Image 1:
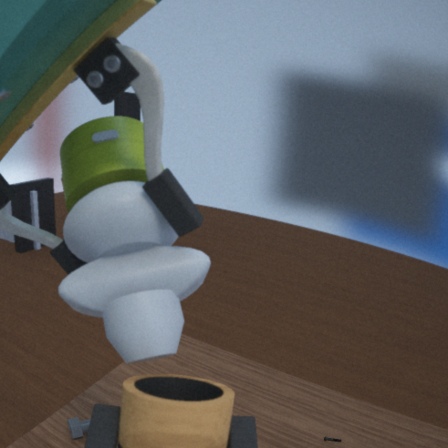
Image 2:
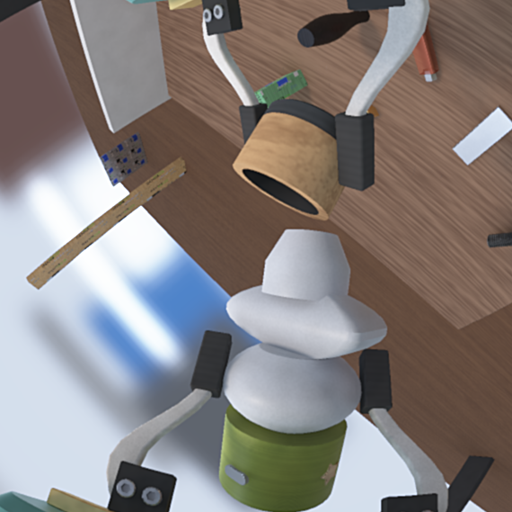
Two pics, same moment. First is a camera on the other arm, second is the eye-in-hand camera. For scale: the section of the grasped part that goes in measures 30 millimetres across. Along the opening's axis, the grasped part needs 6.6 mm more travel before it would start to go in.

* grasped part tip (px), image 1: [151, 358]
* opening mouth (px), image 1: [178, 387]
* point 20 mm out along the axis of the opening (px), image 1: [185, 329]
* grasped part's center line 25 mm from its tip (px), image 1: [138, 295]
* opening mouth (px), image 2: [279, 192]
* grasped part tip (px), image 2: [311, 233]
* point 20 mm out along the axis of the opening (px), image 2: [251, 242]
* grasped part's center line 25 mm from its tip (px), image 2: [303, 304]
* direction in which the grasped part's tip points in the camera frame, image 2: [0.12, -0.99, 0.10]
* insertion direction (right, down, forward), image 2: [0.50, -0.87, 0.07]
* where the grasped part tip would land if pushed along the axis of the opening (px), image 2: [320, 217]
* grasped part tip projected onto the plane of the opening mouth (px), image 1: [150, 375]

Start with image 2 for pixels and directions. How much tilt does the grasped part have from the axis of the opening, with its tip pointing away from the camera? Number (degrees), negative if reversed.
1

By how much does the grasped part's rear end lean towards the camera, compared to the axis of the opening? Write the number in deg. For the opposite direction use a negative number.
1

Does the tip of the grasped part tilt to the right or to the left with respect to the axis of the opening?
left

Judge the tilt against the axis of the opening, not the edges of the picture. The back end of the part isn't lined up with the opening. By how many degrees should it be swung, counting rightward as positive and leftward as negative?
-23°

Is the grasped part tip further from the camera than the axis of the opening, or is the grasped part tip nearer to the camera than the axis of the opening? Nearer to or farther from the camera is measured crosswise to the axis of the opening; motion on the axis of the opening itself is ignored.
further

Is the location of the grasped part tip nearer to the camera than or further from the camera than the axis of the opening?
further

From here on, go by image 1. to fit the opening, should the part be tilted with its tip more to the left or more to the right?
left

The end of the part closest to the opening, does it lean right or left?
It leans right.
